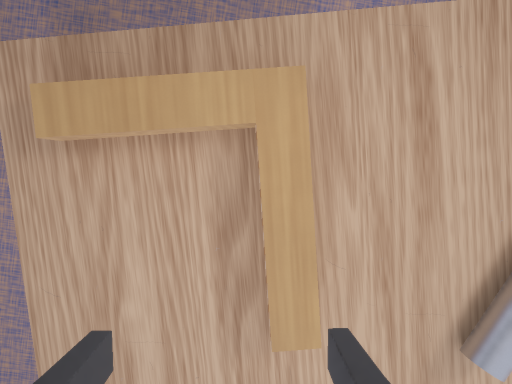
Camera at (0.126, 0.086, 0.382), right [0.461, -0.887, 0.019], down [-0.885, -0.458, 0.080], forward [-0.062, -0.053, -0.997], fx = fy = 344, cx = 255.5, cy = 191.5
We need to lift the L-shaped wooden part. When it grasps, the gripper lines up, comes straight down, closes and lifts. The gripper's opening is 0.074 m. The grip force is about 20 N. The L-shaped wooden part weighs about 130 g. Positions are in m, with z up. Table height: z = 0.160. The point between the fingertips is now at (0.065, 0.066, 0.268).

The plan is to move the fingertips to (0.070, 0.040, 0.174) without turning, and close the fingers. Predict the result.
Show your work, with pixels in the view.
Open fingertips: (214, 280) and (333, 279)
Their height above the table: 0.014 m
Way in: clear.
The fingers overlap it by 0.012 m from their tips.
Width at the pads: 0.030 m
Once gripped, the pads press on it head-on.
Weight: about 130 g
Center of mass: (228, 167), 0.080 m horizontally from the middle of where it's gripped
The pads can hold that.
Answer: It's held firmly, and lifts cleanly.

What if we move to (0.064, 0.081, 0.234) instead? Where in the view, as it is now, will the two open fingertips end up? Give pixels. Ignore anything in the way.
(112, 296) and (279, 295)

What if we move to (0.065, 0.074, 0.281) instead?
(70, 361) and (312, 358)

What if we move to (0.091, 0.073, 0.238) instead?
(151, 253) and (325, 252)

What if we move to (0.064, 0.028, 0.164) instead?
(228, 290) and (341, 289)

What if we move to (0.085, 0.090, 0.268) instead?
(74, 268) and (294, 266)

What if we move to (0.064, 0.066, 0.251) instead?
(128, 330) and (316, 328)

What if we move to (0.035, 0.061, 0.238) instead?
(120, 377) and (289, 375)
